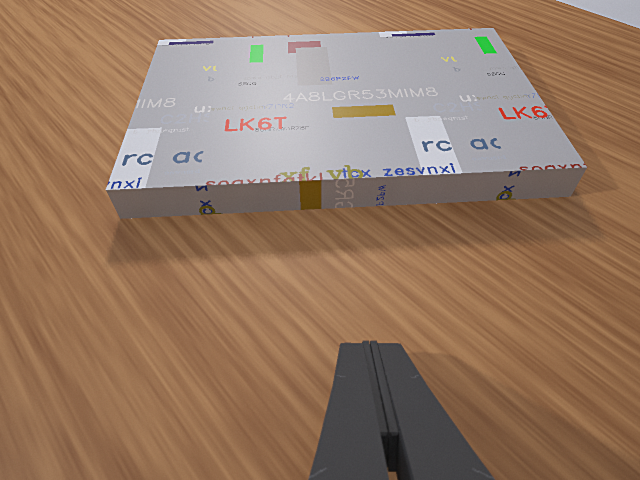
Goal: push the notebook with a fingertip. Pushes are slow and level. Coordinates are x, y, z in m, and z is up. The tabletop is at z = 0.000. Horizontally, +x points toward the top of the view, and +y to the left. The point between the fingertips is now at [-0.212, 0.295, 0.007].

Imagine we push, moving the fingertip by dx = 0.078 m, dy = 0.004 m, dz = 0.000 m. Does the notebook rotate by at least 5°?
No
